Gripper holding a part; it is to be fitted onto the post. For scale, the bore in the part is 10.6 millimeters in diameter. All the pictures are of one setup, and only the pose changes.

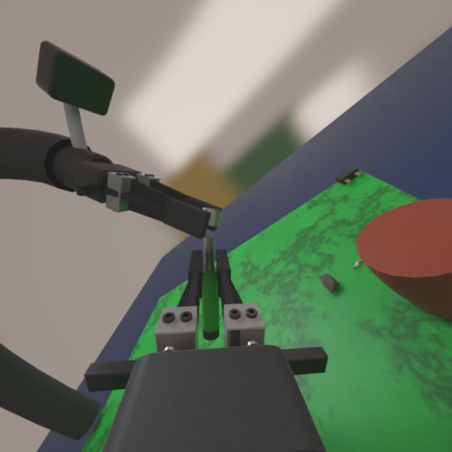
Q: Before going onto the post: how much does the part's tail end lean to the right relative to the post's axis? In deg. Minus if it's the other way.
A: 11

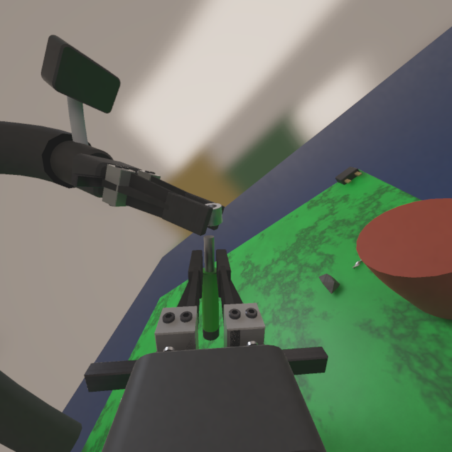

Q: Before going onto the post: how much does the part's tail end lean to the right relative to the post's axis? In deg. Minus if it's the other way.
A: -5

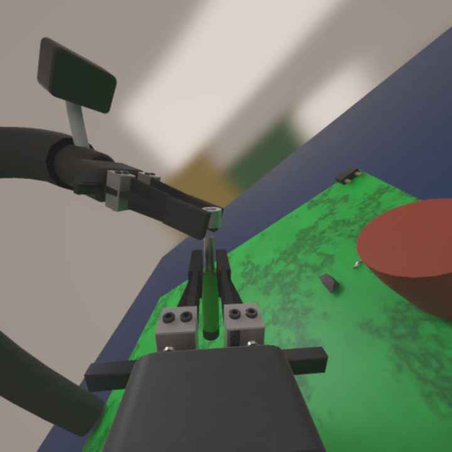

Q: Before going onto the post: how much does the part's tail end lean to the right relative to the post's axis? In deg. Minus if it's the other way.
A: 1

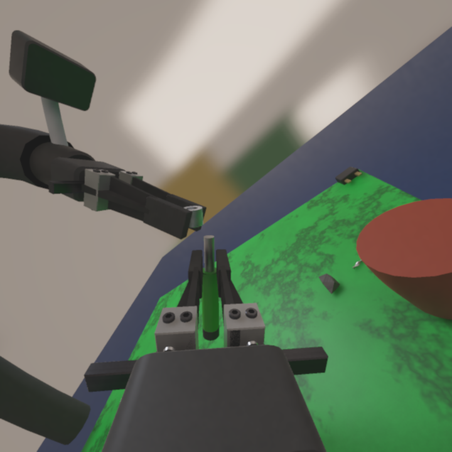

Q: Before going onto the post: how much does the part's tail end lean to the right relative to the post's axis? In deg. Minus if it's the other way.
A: -2

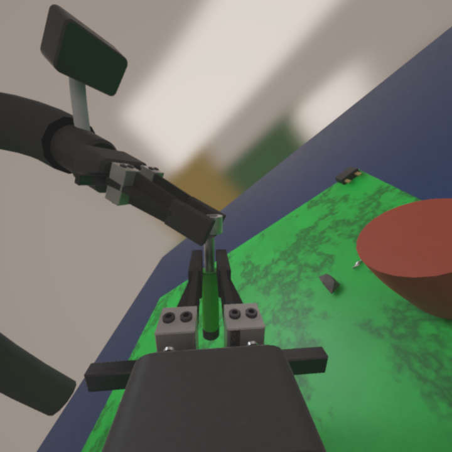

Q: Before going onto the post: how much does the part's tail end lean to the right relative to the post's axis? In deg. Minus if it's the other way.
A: 0
